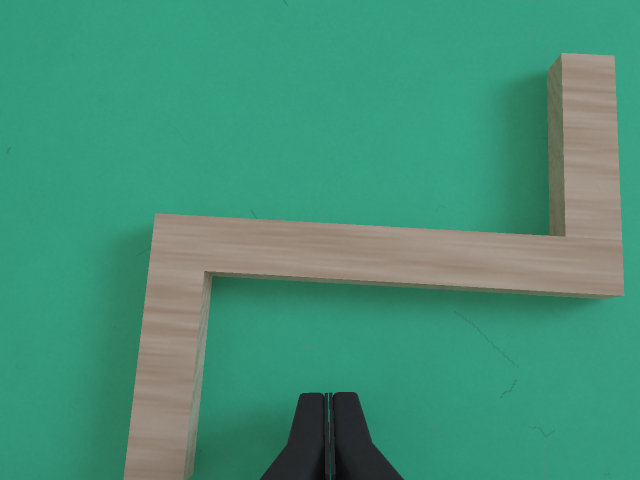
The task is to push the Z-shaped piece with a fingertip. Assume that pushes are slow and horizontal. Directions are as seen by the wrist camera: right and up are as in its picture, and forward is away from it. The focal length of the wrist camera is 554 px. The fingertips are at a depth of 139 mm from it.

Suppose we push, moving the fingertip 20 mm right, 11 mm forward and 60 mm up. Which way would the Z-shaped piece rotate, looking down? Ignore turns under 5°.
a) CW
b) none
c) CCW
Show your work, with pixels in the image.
The push goes from (329, 431) to (402, 195).
In the image, it goes mostly up.
The center of mass is at (383, 256).
The push's line passes through the center of mass.
Pushing up, through the center of mass, slides it with almost no turn.
Answer: b
